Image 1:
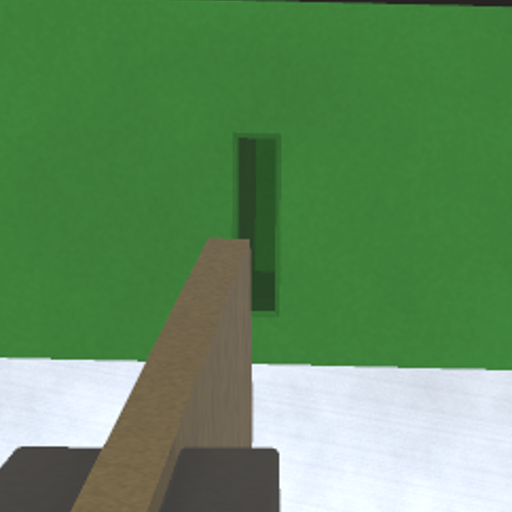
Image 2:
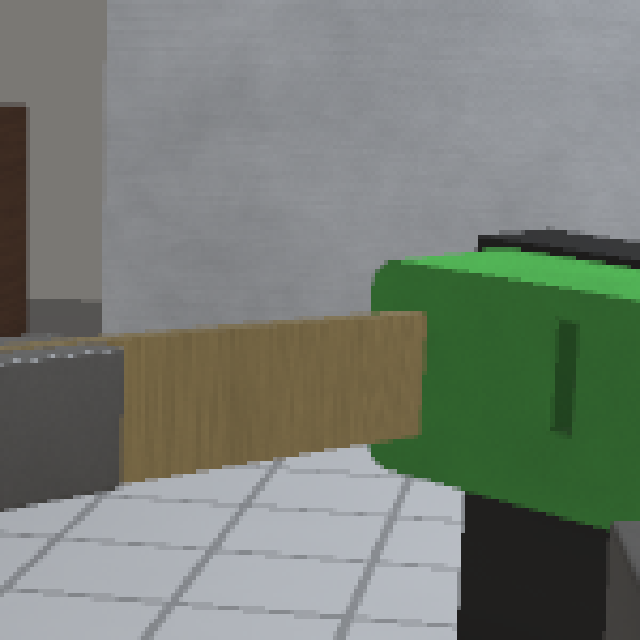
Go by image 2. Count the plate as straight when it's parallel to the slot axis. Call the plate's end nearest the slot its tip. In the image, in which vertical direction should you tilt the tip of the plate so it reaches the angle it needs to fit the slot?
Up
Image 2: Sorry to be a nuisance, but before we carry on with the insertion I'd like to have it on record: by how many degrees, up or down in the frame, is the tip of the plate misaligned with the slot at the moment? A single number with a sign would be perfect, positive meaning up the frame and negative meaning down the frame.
-3°
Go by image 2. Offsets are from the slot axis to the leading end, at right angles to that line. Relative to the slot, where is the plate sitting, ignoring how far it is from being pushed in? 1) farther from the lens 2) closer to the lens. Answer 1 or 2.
2
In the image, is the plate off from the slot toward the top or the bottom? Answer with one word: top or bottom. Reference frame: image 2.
top
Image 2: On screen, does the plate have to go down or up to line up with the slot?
Down
